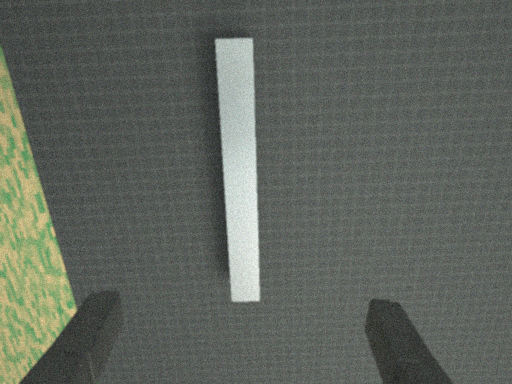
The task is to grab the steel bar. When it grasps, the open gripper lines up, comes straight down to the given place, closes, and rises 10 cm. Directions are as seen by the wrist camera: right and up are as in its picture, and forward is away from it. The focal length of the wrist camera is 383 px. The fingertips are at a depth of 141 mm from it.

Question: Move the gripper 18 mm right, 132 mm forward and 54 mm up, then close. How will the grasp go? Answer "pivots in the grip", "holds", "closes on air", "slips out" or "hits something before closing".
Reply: holds

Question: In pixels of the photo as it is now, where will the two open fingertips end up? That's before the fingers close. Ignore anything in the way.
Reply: (212, 175) and (338, 180)
